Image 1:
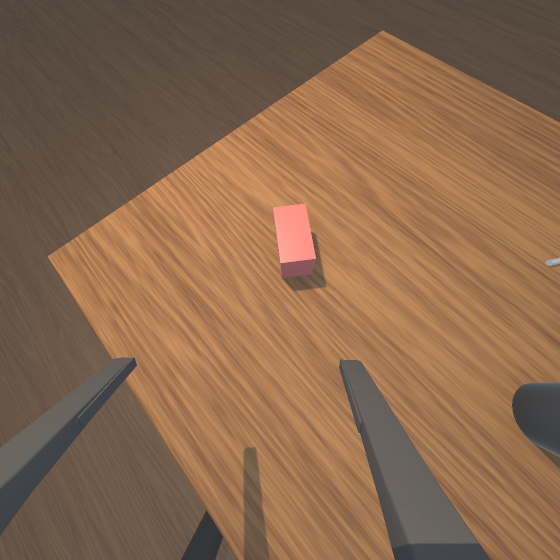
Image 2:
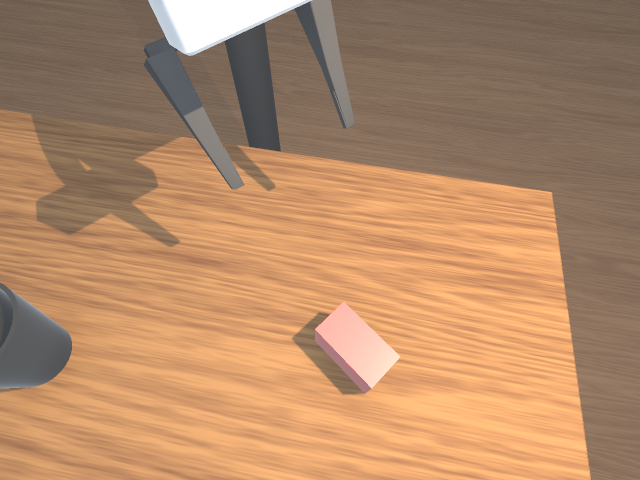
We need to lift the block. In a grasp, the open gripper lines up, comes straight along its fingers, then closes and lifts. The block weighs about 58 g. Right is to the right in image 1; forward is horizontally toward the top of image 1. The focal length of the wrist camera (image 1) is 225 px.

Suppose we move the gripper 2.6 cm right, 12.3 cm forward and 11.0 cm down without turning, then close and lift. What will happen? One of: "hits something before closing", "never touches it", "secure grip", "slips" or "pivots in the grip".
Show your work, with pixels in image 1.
Open fingertips: [254, 229] and [331, 229]
Their height above the table: 1.3 cm
Way in: clear.
The fingers overlap it by 3.6 cm from their tips.
Width at the pads: 3.2 cm
Once gripped, the pads press on it head-on.
Weight: about 58 g
Center of mass: [293, 242]
The pads can hold that.
Answer: secure grip

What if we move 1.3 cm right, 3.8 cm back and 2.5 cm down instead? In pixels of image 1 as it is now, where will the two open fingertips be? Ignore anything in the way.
[184, 451] and [364, 455]

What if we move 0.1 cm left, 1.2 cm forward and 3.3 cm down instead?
[177, 337] and [322, 337]
